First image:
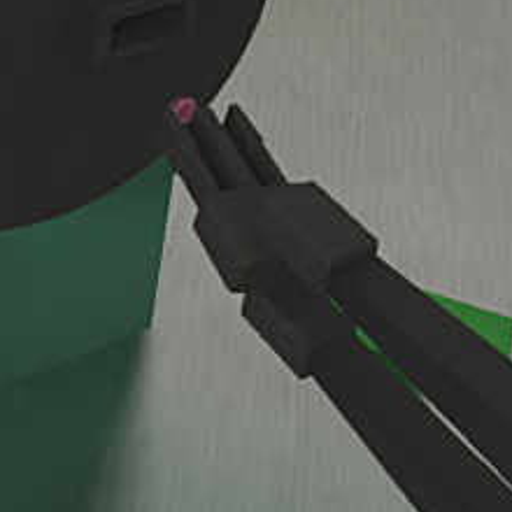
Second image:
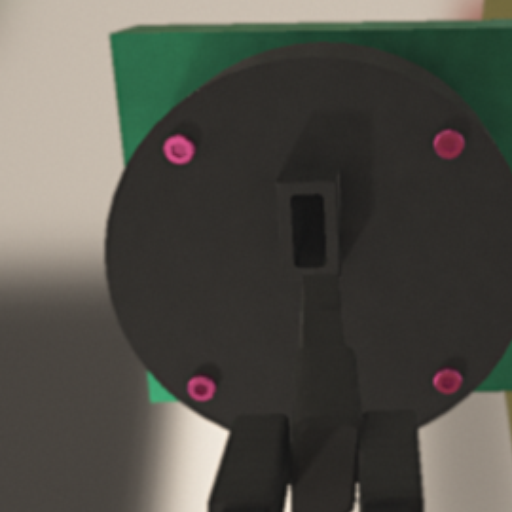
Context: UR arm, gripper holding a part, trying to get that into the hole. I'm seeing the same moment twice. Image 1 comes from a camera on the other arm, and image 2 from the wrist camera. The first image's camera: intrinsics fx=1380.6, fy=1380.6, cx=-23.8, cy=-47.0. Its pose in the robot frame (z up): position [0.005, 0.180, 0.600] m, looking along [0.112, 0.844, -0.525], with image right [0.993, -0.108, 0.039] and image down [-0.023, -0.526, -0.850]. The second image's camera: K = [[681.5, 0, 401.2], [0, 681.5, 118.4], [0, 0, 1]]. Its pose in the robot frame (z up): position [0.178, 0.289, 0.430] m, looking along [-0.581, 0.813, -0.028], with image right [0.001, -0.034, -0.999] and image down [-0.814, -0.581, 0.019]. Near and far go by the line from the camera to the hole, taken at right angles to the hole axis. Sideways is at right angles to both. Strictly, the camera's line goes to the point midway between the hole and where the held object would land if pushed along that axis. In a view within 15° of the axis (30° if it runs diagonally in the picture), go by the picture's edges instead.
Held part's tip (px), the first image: [196, 119]
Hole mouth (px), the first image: [148, 26]
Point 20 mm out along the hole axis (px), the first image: [208, 81]
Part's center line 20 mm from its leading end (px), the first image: [245, 198]
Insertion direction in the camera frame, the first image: [-0.47, -0.48, 0.74]
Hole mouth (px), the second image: [308, 231]
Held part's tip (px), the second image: [318, 307]
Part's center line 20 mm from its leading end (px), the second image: [322, 387]
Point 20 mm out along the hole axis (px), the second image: [298, 272]
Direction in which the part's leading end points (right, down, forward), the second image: [-0.14, -0.40, 0.91]
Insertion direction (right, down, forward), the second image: [-0.03, -0.24, 0.97]
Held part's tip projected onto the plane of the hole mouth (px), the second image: [328, 252]
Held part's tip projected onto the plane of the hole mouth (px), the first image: [124, 49]

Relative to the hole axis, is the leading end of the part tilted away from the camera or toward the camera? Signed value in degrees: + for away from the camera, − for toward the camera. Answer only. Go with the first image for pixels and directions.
2.1

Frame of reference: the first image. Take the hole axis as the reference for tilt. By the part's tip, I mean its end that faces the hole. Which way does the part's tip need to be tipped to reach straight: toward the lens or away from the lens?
Toward the lens, by 2.1°.

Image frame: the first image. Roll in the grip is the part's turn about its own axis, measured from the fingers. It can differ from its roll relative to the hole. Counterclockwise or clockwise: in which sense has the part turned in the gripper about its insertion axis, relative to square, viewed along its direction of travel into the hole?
Clockwise

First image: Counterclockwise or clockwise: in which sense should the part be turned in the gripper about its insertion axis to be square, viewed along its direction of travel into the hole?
Counterclockwise

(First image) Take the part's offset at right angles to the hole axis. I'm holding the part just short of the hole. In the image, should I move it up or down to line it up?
up

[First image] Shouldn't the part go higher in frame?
Yes

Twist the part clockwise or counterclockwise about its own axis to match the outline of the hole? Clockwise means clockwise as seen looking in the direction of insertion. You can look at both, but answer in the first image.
Counterclockwise

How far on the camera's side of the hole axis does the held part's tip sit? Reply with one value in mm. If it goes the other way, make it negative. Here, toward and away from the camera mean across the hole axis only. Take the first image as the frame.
0.3

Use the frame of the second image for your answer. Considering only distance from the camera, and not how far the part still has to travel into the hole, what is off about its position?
It is too far from the camera

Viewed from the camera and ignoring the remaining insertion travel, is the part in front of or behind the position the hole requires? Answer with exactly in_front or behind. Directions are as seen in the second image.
behind
